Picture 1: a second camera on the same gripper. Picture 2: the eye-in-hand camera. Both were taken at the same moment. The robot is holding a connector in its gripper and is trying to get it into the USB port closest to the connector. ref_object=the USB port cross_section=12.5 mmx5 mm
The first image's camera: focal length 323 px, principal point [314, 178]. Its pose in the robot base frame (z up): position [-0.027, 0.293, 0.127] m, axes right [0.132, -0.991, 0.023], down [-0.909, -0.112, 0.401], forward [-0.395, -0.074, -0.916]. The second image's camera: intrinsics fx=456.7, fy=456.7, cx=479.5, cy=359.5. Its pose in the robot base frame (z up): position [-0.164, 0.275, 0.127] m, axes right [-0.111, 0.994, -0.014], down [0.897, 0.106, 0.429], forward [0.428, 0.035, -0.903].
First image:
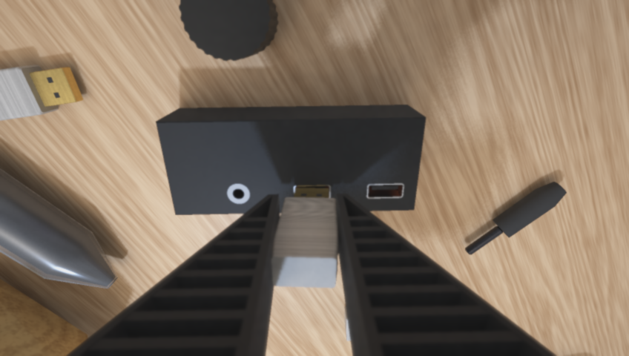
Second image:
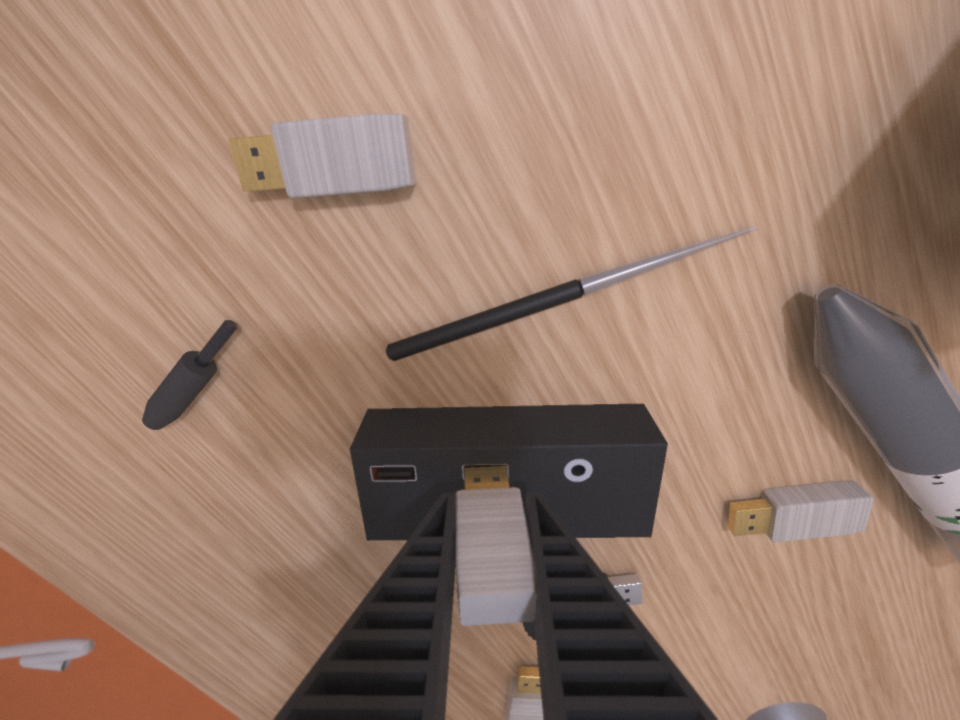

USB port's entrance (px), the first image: [312, 192]
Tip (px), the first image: [312, 193]
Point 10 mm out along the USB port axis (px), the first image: [312, 205]
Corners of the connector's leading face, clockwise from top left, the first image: [295, 187], [329, 188], [328, 199], [295, 198]
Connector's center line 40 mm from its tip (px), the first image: [304, 265]
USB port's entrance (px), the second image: [485, 472]
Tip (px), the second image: [485, 472]
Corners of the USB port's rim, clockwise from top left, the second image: [463, 465], [507, 464], [507, 478], [464, 479]
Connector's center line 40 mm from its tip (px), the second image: [496, 597]
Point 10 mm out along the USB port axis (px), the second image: [485, 496]
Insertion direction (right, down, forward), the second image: [0.01, -0.43, 0.90]
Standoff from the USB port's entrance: 0.5 mm
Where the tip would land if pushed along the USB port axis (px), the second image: [485, 471]
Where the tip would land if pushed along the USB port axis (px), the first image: [312, 192]
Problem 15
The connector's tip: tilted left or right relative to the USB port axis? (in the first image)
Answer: Right
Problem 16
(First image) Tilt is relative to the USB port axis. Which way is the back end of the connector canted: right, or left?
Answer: It's canted left.
